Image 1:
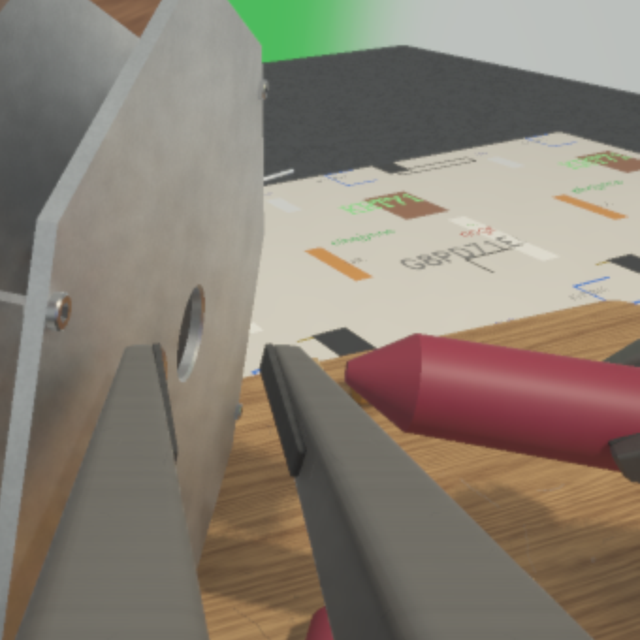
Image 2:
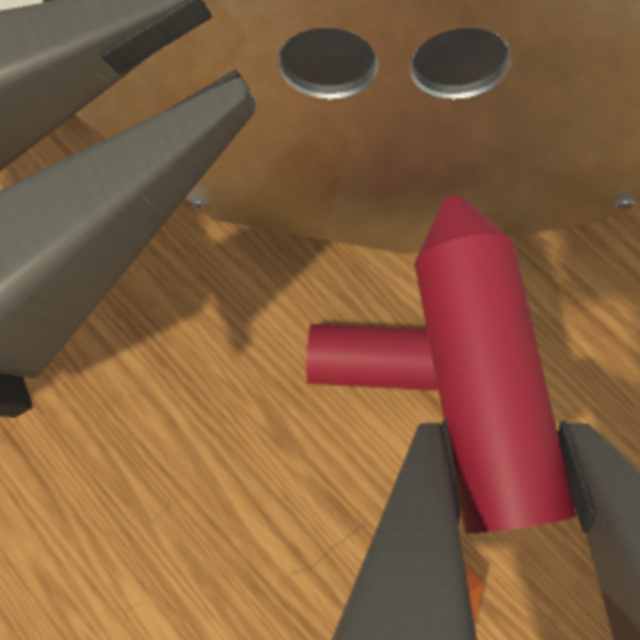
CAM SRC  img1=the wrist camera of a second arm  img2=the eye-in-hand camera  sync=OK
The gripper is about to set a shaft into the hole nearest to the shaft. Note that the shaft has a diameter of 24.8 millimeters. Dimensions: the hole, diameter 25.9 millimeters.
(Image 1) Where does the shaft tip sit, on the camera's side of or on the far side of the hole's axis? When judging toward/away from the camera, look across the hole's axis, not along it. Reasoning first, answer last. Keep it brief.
Image 1: tip at x=346, y=371, hole at x=191, y=333
Image 2: tip at x=452, y=200, hole at x=460, y=65
Let g be the gap along the axis, d the offset away from image 1's camera, and s the offset downward in image 1
s ≈ 2.0 mm
In image 1 it looks 39.4 mm out along the axis: 0.98 g + 0.22 d = 39.4
In image 2 it looks -3.8 mm across the axis (right is positive): 0.75 d - 0.66 s = -3.8
Solving: g = 40.9 mm, d = -3.3 mm
=> Camera's side

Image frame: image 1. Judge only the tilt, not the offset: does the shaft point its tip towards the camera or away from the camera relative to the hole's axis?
Towards
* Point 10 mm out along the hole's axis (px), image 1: x=227, y=340
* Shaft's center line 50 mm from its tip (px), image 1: x=568, y=409
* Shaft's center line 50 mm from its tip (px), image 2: x=492, y=394
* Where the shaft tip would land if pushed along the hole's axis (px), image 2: x=445, y=65
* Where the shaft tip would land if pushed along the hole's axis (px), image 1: x=187, y=339
